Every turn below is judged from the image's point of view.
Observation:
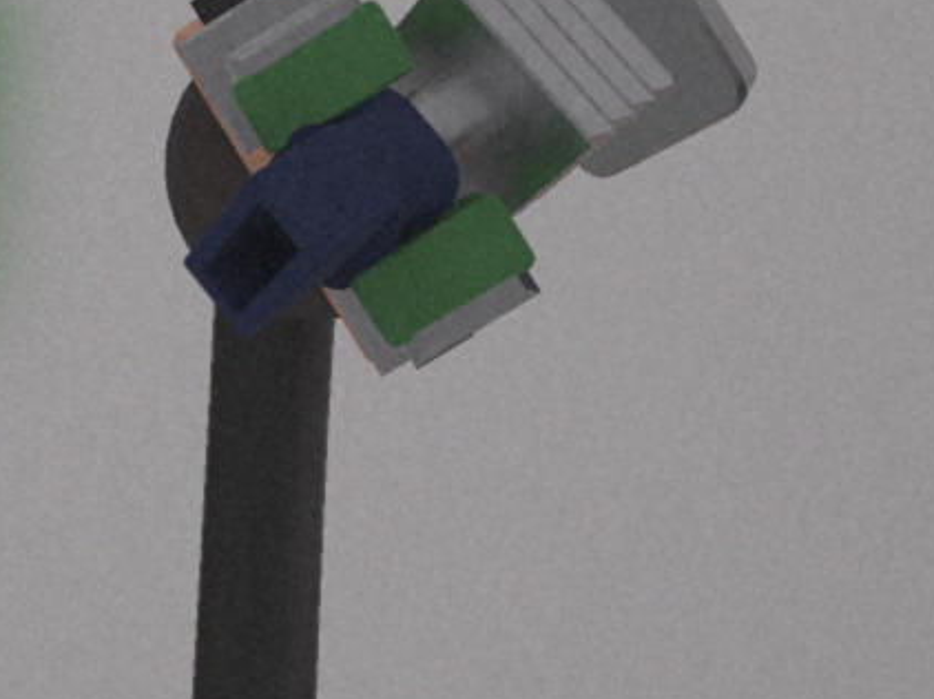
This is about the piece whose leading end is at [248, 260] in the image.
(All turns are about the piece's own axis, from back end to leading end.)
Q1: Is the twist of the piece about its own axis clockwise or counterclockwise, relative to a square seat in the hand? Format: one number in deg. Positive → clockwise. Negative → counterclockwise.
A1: -13
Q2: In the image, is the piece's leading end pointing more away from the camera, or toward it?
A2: Toward
